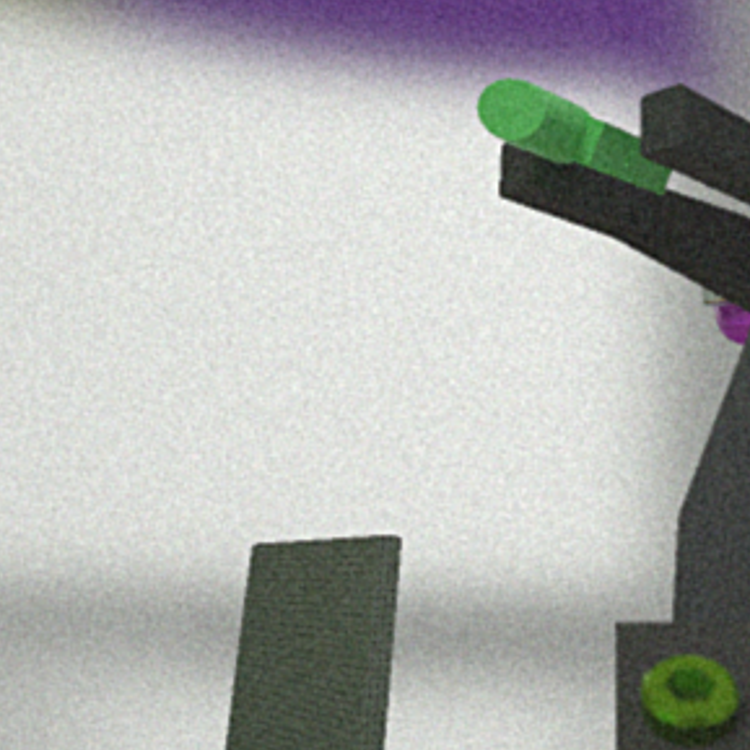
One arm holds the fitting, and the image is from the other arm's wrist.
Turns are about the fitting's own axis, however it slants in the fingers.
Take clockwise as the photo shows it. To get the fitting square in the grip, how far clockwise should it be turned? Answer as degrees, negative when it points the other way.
-29
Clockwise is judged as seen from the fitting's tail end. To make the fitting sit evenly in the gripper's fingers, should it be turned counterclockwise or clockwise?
Clockwise
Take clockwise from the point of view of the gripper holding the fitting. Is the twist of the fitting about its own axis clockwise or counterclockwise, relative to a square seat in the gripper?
Counterclockwise
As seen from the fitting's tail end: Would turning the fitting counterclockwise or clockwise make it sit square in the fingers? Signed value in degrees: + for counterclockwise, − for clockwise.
-29
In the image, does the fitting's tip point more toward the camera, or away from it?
Toward
